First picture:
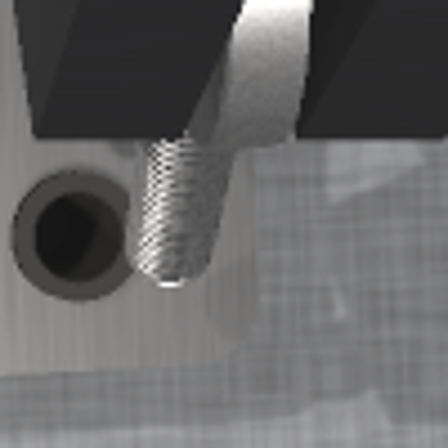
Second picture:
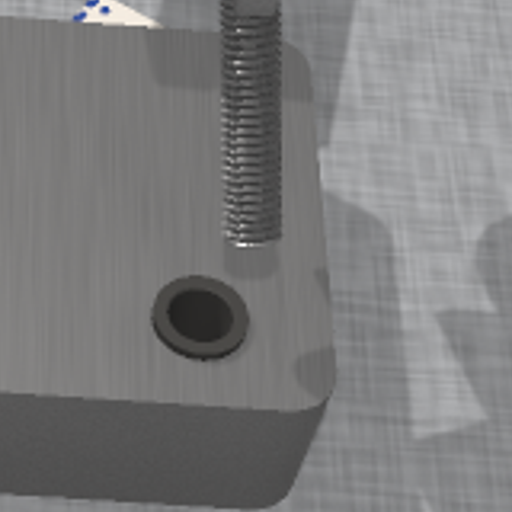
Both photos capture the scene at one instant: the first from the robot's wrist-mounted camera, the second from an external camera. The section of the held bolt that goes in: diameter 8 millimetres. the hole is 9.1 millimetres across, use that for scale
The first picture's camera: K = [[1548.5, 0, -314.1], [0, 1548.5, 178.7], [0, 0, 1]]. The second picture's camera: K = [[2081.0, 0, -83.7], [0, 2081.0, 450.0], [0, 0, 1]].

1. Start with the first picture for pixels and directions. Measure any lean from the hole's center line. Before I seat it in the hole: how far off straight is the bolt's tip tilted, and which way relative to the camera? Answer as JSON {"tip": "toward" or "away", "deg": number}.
{"tip": "away", "deg": 19}

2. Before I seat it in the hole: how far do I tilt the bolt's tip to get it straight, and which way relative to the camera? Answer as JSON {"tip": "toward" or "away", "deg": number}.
{"tip": "toward", "deg": 19}

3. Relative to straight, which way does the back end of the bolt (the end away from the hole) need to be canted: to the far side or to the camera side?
Far side

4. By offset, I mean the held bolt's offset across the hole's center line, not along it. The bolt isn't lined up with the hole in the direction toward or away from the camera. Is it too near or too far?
Too far

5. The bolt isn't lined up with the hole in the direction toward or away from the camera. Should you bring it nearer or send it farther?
Nearer

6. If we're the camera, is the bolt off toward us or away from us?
away from us

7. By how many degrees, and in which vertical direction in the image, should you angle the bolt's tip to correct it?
28° up

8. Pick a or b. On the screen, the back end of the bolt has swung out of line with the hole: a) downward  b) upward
b
